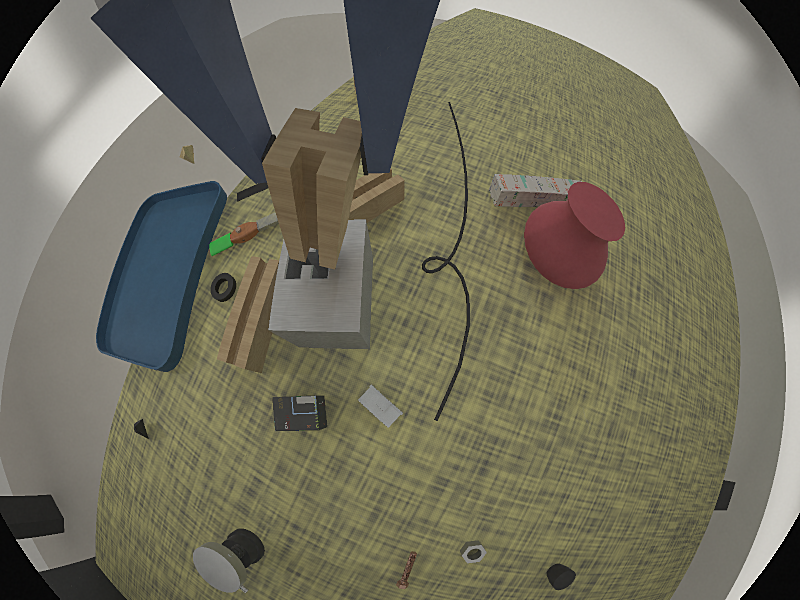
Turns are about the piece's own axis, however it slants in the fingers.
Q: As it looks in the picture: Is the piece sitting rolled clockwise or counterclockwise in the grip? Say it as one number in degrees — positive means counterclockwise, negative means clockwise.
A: -10.9
